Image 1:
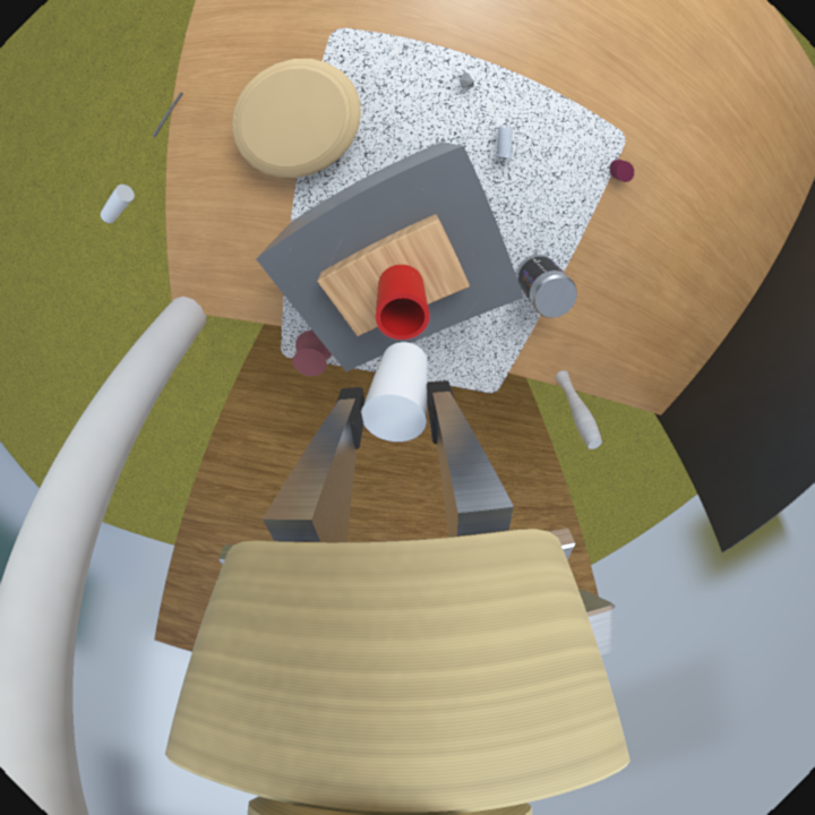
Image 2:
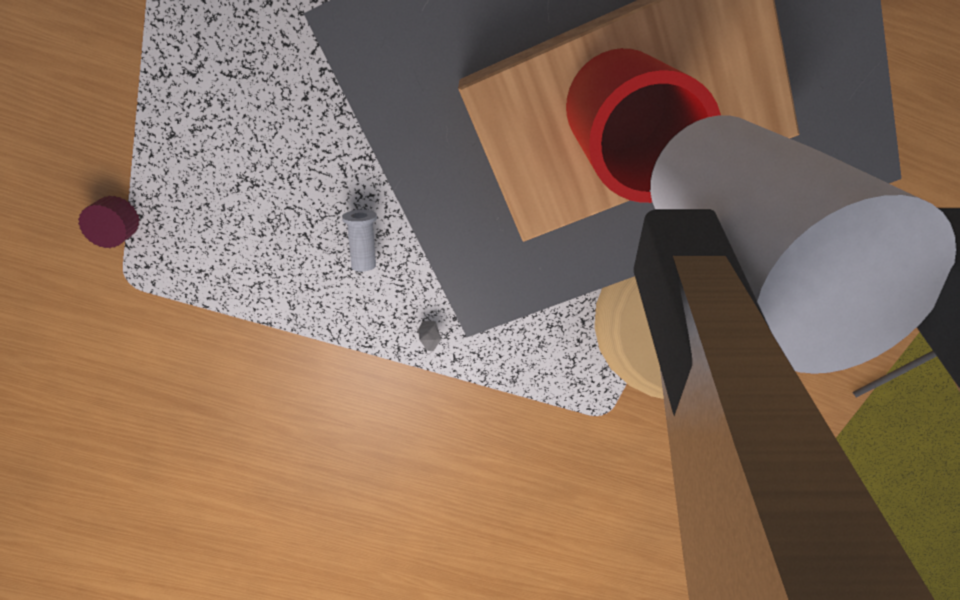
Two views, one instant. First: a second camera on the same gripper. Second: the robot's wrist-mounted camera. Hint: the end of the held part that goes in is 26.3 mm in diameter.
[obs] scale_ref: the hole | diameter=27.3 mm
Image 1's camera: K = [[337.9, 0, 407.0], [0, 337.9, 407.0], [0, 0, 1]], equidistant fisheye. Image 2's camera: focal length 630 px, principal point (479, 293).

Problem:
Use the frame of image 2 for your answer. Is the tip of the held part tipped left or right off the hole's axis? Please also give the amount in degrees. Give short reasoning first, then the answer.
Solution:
Tip at (709, 176)
30 mm back along its center line: (798, 247)
If it were straight, that would be at (774, 234)
The difference has a component of 27.8 px right
At about 6.6 px/mm, that's 27.8 / 6.6 = 4.2 mm
Its back end leans asin(4.2 / 30) = 8° that way, so its tip points left
Final answer: left, 8°
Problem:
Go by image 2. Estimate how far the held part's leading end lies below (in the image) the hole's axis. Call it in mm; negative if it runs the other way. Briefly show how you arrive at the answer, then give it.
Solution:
Tip at (709, 176), hole at (655, 139)
Gap along the axis ≈ 40.4 mm
Pushed straight in, it lands at (656, 128)
Its miss has a component of 11.2 px toward the top of the picture
Scale that way ≈ 4.04 px/mm
Offset = 11.2 / 4.04 = 2.8 mm
Final answer: -2.8
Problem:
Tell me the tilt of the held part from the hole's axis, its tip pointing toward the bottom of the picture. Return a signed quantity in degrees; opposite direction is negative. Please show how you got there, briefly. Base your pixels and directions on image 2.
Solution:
Tip at (709, 176)
30 mm back along its center line: (798, 247)
If it were straight, that would be at (774, 234)
The difference has a component of 13.5 px toward the bottom of the picture
At about 6.3 px/mm, that's 13.5 / 6.3 = 2.1 mm
Its back end leans asin(2.1 / 30) = 4° that way, so its tip points toward the top of the picture
Final answer: -4
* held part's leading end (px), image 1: (405, 361)
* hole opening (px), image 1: (402, 317)
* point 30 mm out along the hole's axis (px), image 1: (403, 345)
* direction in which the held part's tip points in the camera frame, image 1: [0.11, -0.67, 0.73]
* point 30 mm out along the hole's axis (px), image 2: (691, 174)
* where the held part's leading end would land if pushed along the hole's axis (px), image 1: (403, 321)
